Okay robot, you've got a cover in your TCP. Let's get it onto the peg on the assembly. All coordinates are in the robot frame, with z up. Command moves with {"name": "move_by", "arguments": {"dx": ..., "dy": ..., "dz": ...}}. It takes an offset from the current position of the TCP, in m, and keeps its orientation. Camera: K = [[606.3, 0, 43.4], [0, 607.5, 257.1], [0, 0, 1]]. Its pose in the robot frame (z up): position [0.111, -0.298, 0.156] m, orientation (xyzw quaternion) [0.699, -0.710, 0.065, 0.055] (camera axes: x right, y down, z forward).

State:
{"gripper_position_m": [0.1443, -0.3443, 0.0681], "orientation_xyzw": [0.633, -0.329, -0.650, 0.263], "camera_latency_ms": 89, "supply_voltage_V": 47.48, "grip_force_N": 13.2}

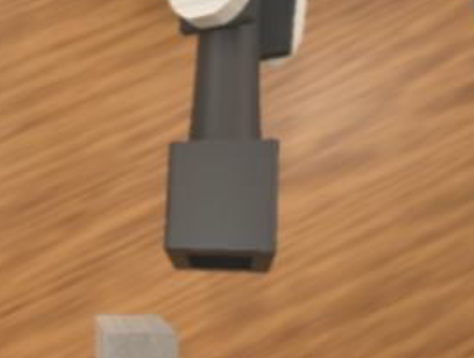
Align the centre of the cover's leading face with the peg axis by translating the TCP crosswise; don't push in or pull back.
{"name": "move_by", "arguments": {"dx": -0.0014, "dy": 0.0179, "dz": 0.0147}}
